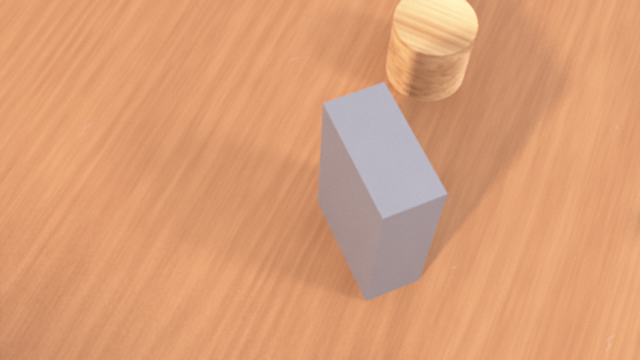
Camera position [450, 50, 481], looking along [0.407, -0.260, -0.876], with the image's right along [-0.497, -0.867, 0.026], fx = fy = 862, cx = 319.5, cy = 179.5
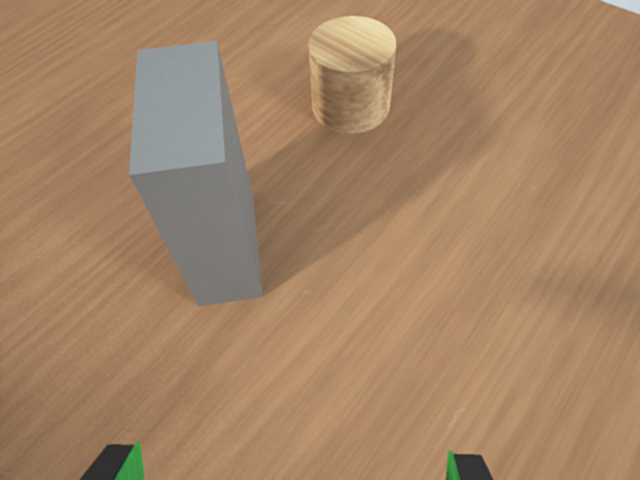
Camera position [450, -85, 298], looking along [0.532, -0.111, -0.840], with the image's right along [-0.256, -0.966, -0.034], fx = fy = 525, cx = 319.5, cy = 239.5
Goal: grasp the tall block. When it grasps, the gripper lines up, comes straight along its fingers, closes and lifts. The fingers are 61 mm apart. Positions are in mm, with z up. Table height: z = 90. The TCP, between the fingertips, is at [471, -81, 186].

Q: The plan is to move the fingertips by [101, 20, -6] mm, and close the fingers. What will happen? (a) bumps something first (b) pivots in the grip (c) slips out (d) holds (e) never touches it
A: d
